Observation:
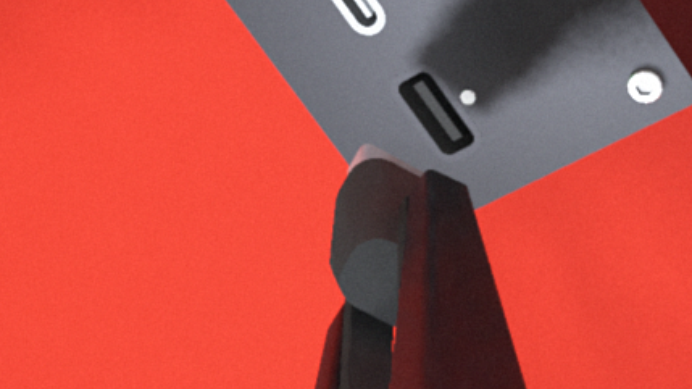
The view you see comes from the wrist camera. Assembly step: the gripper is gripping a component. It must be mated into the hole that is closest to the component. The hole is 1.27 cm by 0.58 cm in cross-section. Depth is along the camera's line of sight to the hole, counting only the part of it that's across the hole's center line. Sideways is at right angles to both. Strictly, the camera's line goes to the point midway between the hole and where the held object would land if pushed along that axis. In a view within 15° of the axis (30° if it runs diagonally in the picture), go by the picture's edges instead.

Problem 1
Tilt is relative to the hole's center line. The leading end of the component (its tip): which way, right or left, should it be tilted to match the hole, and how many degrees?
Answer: Right, 10°
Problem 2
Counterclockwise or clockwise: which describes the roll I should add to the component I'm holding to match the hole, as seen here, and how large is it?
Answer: Clockwise, 25°.
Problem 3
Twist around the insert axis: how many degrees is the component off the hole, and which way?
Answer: 25°, counterclockwise
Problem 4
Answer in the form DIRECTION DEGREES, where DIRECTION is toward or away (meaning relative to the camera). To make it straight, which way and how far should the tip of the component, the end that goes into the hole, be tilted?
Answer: toward 19
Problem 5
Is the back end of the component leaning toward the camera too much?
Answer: Yes
